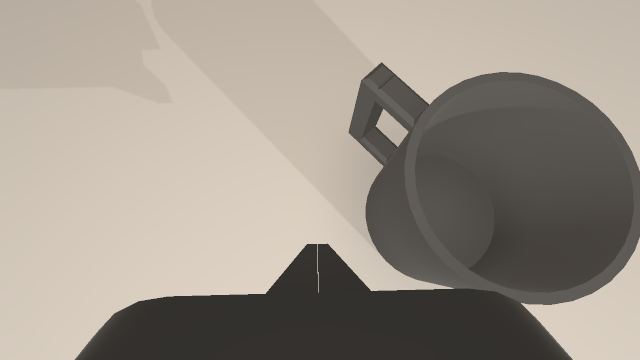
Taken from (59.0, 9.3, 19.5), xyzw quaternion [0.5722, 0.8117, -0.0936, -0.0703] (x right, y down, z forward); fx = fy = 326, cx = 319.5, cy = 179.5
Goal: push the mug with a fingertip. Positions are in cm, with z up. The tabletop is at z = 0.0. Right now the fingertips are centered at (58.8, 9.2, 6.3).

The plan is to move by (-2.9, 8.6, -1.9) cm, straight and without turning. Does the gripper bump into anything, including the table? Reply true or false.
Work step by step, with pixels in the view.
Path of the gripper's tip: (317, 250) to (517, 254)
Height above the table: 6.3 cm to 4.4 cm
After 3.1 cm, a finger hits the mug at (406, 248).
Answer: true

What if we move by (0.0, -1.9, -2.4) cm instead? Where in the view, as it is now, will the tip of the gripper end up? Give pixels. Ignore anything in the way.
(279, 237)

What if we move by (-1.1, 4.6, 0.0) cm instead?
(438, 263)

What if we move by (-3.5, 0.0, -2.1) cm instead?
(342, 180)

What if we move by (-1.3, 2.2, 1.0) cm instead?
(384, 236)

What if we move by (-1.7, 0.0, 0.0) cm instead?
(331, 209)

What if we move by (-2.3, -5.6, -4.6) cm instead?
(237, 178)

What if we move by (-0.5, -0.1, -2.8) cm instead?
(318, 239)
